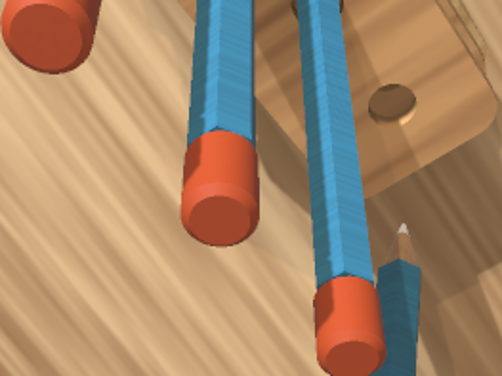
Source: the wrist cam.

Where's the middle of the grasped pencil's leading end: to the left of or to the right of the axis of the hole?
Left
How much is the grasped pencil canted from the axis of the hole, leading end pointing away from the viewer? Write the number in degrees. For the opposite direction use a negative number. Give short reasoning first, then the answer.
Leading end at [403, 225]
30 mm back along its center line: [395, 329]
If it were straight, that would be at [421, 332]
The difference has a component of 6.5 px toward the viewer
At about 4.3 px/mm, that's 6.5 / 4.3 = 1.5 mm
Its back end leans asin(1.5 / 30) = 3° that way, so its leading end points away from the viewer
=> 3
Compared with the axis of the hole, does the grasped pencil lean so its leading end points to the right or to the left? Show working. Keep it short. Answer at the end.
Leading end at [403, 225]
30 mm back along its center line: [395, 329]
If it were straight, that would be at [421, 332]
The difference has a component of 24.9 px to the left
At about 5.92 px/mm, that's 24.9 / 5.92 = 4.2 mm
Its back end leans asin(4.2 / 30) = 8° that way, so its leading end points to the right
=> Right
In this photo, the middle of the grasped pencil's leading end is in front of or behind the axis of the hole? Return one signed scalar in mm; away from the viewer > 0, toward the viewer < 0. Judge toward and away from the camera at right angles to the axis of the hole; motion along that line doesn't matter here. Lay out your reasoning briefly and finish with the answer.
Leading end at [403, 225], hole at [392, 105]
Gap along the axis ≈ 26.0 mm
Pushed straight in, it lands at [391, 148]
Its miss has a component of 41.7 px away from the viewer
Scale that way ≈ 4.27 px/mm
Offset = 41.7 / 4.27 = 9.8 mm
=> 9.8
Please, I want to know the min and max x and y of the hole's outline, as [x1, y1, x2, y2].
[368, 83, 416, 127]
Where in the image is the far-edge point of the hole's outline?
[395, 126]
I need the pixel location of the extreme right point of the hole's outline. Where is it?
[416, 100]
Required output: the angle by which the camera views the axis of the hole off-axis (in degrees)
32°
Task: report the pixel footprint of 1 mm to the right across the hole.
5.1
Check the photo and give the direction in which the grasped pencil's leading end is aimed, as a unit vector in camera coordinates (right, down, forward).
[0.12, -0.71, 0.70]
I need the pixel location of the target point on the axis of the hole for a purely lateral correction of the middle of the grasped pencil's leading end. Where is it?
[405, 181]
